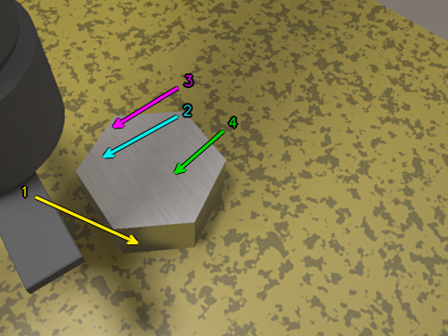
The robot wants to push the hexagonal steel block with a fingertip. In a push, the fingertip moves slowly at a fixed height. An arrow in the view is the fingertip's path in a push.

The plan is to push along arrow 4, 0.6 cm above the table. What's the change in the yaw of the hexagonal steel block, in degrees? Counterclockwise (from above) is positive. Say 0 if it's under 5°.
0
